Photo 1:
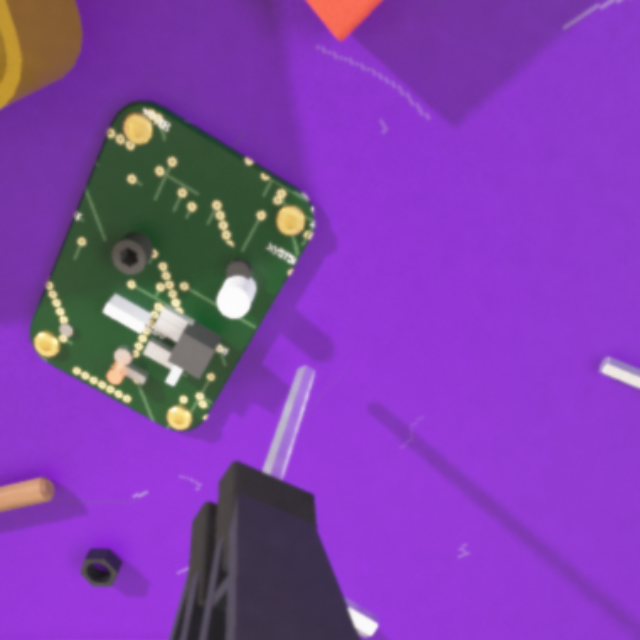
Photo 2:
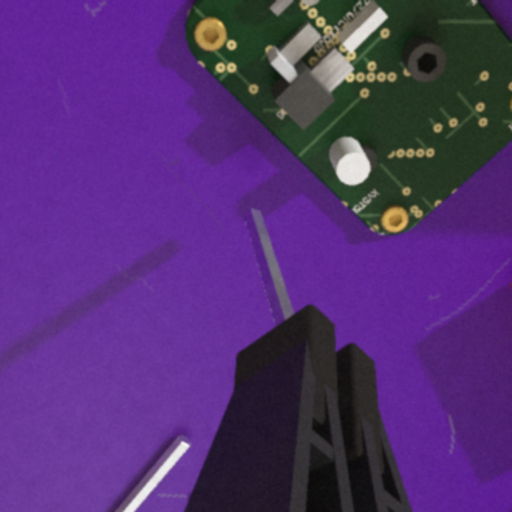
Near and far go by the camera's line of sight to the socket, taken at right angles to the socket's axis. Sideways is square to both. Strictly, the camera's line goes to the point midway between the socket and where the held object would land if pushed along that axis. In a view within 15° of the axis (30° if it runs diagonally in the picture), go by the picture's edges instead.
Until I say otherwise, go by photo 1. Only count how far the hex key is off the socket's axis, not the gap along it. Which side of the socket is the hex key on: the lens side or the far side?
the far side
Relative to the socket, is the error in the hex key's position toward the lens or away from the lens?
Away from the lens
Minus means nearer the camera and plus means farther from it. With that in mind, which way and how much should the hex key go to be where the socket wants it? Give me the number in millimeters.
-3.1 mm
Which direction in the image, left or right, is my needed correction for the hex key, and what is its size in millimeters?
Left, 44.3 mm
